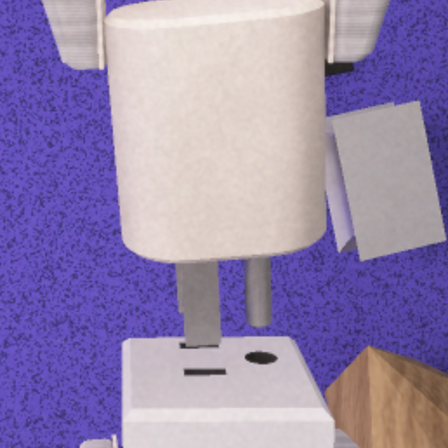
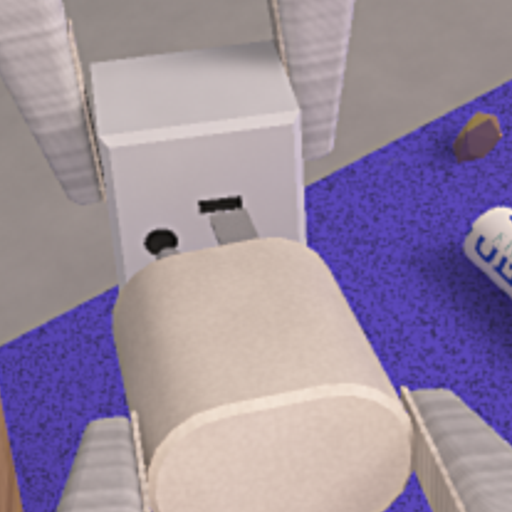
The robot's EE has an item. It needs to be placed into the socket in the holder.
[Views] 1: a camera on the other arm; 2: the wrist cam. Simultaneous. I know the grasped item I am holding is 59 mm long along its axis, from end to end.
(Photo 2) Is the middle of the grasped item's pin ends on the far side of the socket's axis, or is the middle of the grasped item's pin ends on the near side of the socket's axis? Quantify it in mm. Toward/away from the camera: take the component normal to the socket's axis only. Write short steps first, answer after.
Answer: Photo 2: leading end at (202, 252), socket at (194, 237)
Photo 1: leading end at (227, 325), socket at (229, 358)
Let g be the gap along the axis, d the offset away from photo 2's camera, and s the offset to the right in photo 2
s ≈ 0.9 mm
In photo 2 it looks 2.7 mm out along the axis: 0.61 g + 0.8 d = 2.7
In photo 1 it looks 5.9 mm out along the axis: 0.92 g + 0.37 d - 0.08 s = 5.9
Solving: g = 7.4 mm, d = -2.3 mm
So: Near side, 2.3 mm
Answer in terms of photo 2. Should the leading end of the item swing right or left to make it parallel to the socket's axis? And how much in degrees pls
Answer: Right, 4°
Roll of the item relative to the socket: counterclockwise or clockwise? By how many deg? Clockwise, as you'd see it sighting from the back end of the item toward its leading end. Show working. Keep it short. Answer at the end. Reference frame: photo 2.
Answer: Across its leading end, its midline runs from (155, 261) to (249, 243)
Matched to the socket, that would run from (155, 260) to (249, 244)
So it's rolled about 2° counterclockwise
So: Counterclockwise, 2°
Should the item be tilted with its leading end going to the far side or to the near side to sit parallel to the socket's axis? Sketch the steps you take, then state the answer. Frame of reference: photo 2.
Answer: If it were straight, the item would be seen about 38° from end-on
It's seen about 31° from end-on
Its back end leans 38 - 31 = 7° to the near side, so its leading end points to the far side
So: Near side
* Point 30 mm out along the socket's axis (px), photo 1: (229, 201)
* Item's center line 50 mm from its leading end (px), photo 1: (214, 56)
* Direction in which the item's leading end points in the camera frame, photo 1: [0.10, 0.94, 0.32]
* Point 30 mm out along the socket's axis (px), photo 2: (218, 353)
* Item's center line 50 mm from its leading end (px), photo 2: (269, 434)
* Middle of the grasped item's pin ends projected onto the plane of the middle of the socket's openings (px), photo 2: (197, 226)
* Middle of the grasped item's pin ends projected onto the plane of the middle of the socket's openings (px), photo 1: (226, 362)
